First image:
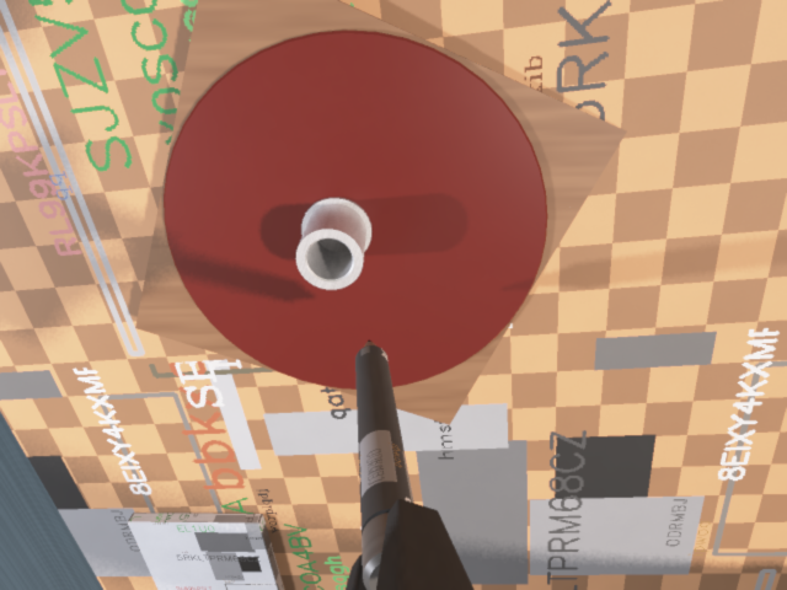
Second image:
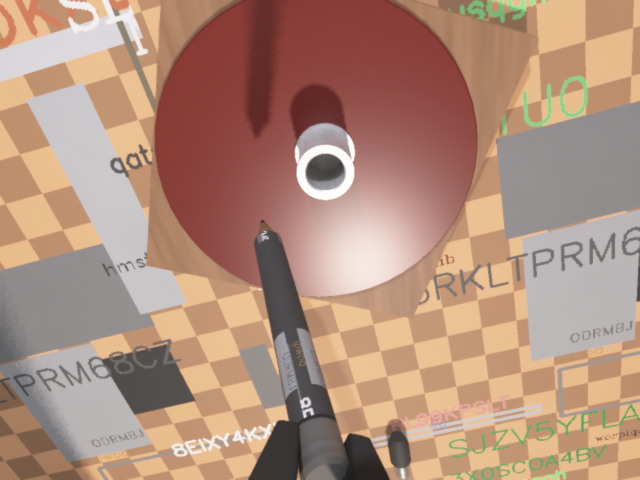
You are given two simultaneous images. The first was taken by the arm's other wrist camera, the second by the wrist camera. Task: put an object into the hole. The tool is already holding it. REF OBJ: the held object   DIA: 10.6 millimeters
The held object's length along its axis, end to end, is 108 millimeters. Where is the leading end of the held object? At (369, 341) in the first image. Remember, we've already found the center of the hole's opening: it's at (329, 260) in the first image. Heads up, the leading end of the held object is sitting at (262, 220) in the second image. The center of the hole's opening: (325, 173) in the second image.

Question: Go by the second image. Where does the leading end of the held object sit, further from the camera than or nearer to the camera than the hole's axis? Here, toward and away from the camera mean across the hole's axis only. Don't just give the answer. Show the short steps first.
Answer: The second image: leading end at (262, 220), hole at (325, 173)
The first image: leading end at (369, 341), hole at (329, 260)
Let g be the gap along the axis, d the offset away from the second image's camera, and s the offset to the right in the second image
s ≈ -23.0 mm
In the second image it looks 18.5 mm out along the axis: 0.35 g + 0.92 d + 0.18 s = 18.5
In the first image it looks 24.8 mm out along the axis: 0.44 g + 0.01 d - 0.9 s = 24.8
Solving: g = 8.8 mm, d = 21.2 mm
Answer: Further
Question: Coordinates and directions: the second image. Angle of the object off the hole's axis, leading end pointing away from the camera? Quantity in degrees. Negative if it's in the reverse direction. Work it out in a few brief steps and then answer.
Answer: If it were straight, the object would be seen about 28° from end-on
It's seen about 30° from end-on
Its tail end leans 30 - 28 = 2° further from the camera, so its leading end points nearer to the camera
Answer: -2
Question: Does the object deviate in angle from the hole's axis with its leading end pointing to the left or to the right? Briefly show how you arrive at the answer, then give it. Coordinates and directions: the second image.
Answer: Leading end at (262, 220)
50 mm back along its center line: (281, 297)
If it were straight, that would be at (243, 293)
The difference has a component of 38.2 px to the right
At about 3.22 px/mm, that's 38.2 / 3.22 = 11.9 mm
Its tail end leans asin(11.9 / 50) = 14° that way, so its leading end points to the left
Answer: Left
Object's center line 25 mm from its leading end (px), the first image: (372, 369)
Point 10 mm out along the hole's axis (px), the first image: (326, 273)
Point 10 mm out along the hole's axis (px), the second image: (325, 182)
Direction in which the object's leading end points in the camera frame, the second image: [-0.23, -0.52, 0.82]
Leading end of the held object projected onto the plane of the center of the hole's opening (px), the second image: (264, 211)
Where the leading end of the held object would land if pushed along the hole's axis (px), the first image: (370, 328)
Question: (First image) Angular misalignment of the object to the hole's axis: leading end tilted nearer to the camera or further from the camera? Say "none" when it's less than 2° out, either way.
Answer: Further
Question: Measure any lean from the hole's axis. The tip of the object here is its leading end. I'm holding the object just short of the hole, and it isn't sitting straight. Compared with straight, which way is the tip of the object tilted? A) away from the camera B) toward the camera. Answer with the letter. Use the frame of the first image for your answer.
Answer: A
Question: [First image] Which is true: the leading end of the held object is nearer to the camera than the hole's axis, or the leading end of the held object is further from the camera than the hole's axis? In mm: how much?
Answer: 25.5 mm further
